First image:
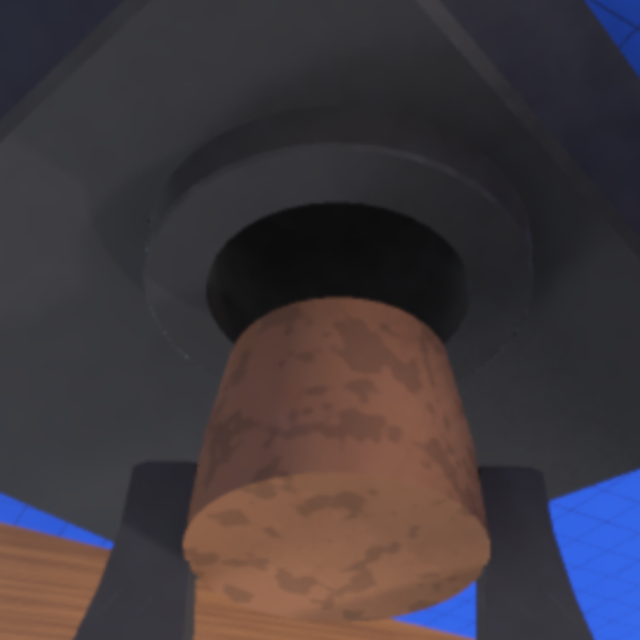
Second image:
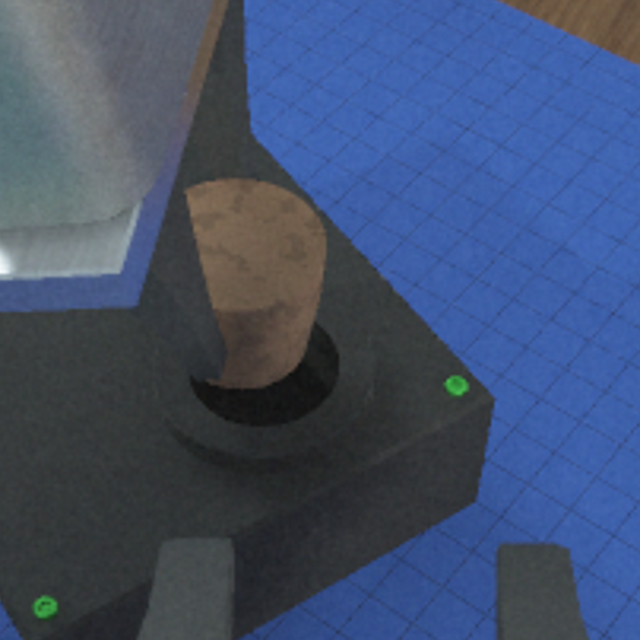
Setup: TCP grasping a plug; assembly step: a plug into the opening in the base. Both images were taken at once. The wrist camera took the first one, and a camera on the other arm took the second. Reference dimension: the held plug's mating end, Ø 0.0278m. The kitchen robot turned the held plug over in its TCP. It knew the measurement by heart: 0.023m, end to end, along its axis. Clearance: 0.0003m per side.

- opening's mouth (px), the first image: (337, 300)
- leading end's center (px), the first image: (338, 375)
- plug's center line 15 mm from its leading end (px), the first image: (337, 491)
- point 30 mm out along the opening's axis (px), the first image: (333, 547)
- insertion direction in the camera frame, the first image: [0.02, -0.88, 0.47]
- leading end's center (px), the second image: (241, 337)
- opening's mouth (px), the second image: (263, 365)
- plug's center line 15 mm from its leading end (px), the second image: (238, 276)
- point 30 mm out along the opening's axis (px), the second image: (252, 241)
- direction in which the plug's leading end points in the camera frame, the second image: [-0.05, 0.47, 0.88]
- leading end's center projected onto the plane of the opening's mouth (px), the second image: (244, 364)
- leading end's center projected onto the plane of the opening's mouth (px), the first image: (339, 322)
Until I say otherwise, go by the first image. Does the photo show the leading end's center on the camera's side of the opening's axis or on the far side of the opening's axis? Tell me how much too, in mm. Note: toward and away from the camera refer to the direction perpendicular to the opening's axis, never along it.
3.6 mm to the far side
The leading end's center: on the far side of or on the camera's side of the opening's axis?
far side
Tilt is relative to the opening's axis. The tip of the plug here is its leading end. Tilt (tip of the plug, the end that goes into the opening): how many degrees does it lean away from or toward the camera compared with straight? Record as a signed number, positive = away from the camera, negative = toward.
3°
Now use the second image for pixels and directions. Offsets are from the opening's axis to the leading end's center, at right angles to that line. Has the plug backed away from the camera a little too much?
Yes
